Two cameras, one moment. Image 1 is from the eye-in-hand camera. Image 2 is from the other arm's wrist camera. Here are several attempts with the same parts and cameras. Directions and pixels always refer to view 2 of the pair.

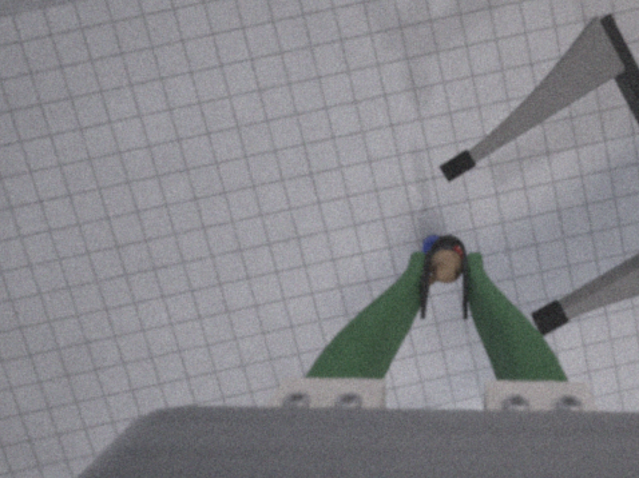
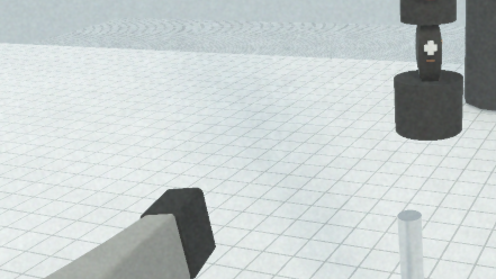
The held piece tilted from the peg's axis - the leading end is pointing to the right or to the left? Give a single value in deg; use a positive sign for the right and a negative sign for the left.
-1
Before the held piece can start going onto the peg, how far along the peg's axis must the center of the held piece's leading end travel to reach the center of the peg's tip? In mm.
26.8 mm

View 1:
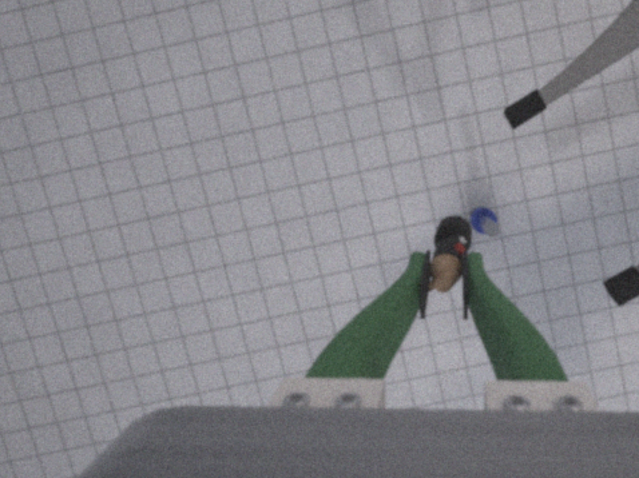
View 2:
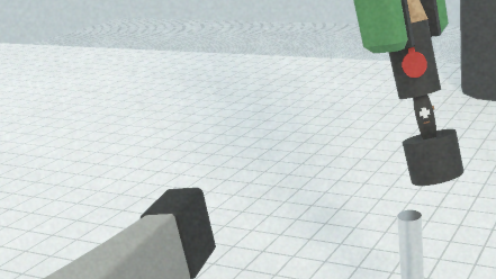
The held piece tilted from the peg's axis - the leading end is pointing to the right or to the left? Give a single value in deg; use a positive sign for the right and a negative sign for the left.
+10
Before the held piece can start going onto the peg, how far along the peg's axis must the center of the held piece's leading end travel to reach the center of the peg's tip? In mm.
4.1 mm

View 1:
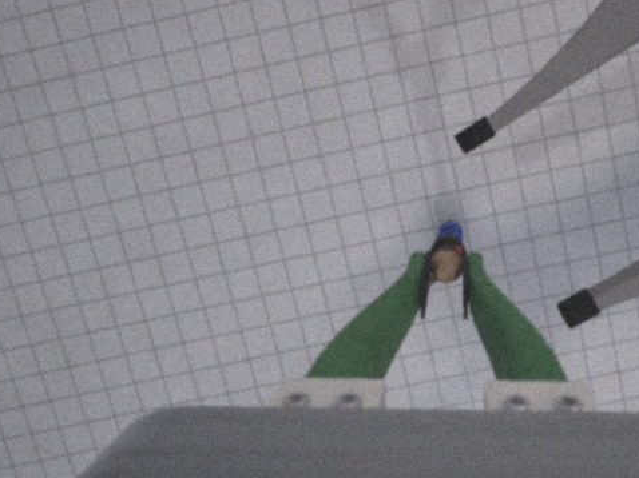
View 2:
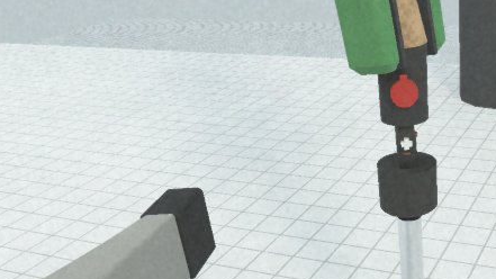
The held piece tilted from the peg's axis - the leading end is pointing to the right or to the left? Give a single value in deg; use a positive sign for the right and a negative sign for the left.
0
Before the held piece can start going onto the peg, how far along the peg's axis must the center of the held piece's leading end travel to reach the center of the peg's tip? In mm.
3.2 mm

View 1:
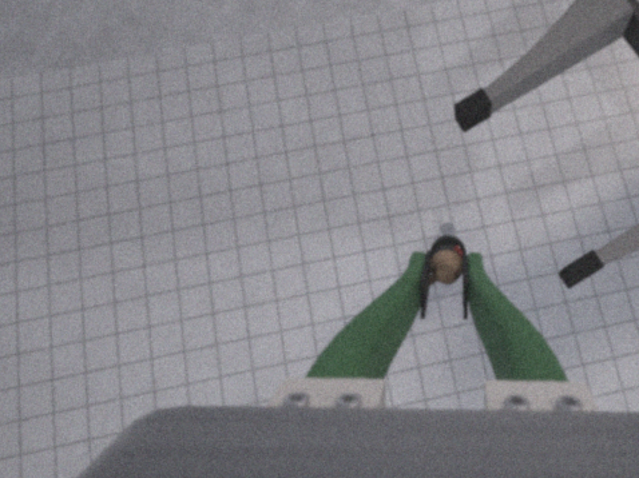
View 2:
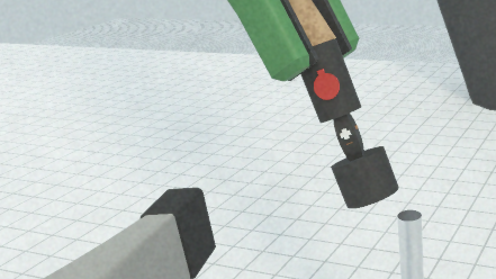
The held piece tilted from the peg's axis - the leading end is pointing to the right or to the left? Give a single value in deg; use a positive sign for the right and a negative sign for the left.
+17
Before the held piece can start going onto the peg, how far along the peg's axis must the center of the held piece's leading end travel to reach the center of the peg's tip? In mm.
2.8 mm

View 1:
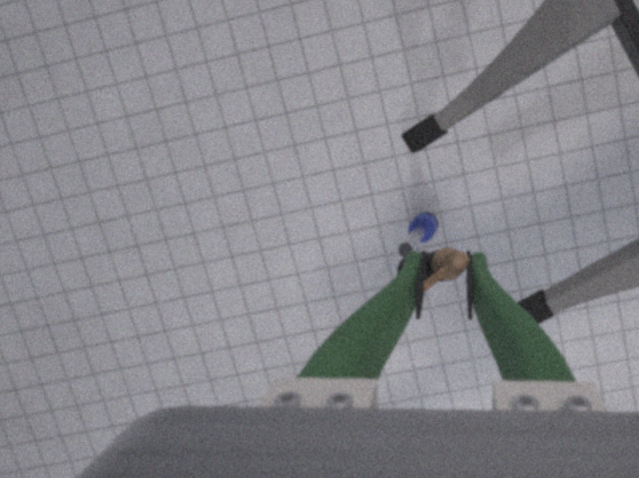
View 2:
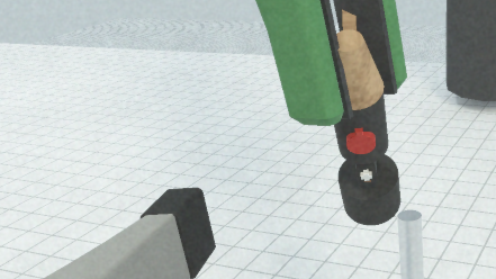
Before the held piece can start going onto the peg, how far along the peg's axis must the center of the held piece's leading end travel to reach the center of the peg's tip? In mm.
3.6 mm

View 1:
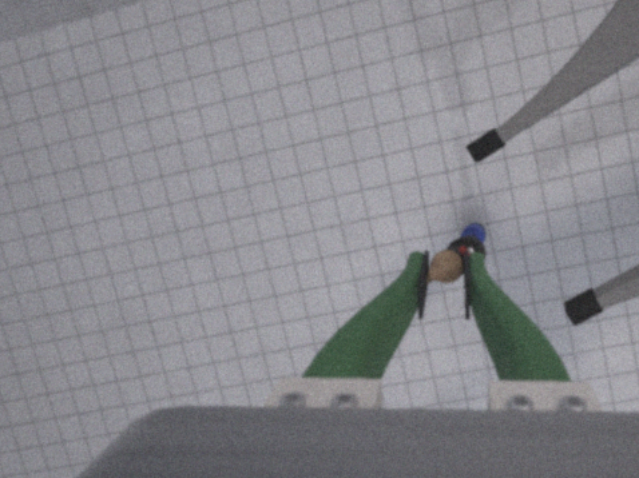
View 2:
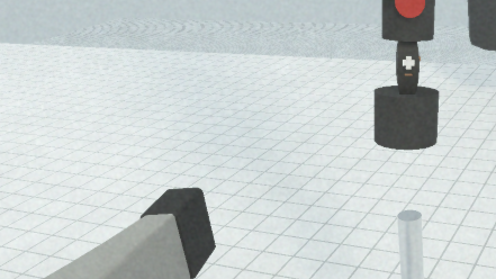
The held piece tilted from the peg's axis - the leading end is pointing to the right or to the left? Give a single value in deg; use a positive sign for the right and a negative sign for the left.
-4
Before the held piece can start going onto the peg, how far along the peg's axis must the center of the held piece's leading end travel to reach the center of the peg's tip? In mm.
22.0 mm
